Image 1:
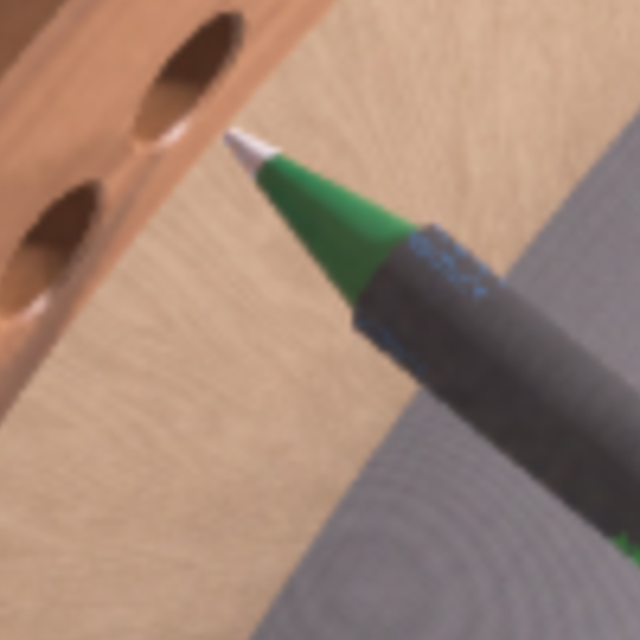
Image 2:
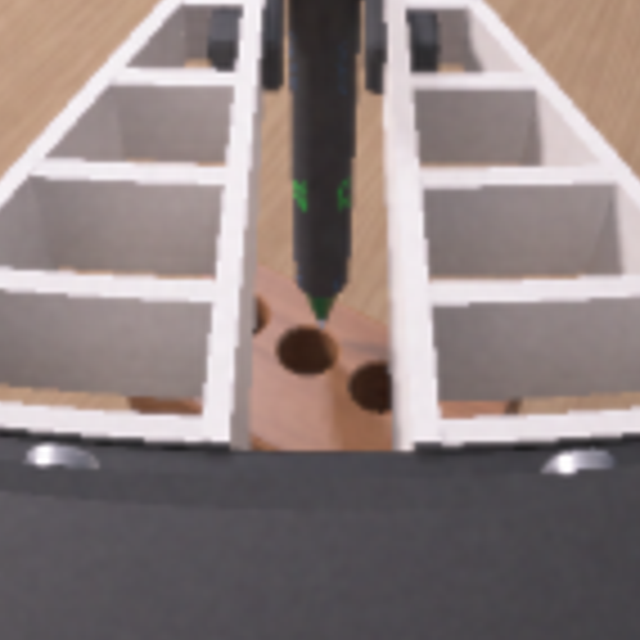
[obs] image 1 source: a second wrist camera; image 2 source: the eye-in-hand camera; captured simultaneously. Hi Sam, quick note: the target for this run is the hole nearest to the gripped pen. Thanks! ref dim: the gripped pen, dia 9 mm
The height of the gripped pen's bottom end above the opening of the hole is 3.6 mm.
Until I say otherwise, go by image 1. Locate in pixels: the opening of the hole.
(189, 82)

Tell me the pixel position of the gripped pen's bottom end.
(227, 134)

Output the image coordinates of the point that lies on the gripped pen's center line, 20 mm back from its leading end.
(421, 298)

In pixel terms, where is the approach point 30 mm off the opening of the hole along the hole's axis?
(512, 327)

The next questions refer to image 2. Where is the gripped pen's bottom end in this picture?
(321, 326)

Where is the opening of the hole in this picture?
(308, 350)

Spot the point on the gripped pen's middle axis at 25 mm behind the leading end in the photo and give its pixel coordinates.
(322, 250)

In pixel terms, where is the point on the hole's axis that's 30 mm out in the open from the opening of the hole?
(307, 242)

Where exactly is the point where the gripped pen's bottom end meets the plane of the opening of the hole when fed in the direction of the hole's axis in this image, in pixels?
(321, 338)

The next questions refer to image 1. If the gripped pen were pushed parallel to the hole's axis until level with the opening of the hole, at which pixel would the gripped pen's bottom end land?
(191, 107)

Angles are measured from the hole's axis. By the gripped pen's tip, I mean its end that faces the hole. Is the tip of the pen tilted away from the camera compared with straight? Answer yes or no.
yes

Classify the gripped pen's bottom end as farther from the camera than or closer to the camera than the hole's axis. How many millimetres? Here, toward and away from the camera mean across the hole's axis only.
3.3 mm farther

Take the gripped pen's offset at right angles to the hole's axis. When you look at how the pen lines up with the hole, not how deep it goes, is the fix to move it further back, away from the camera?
No
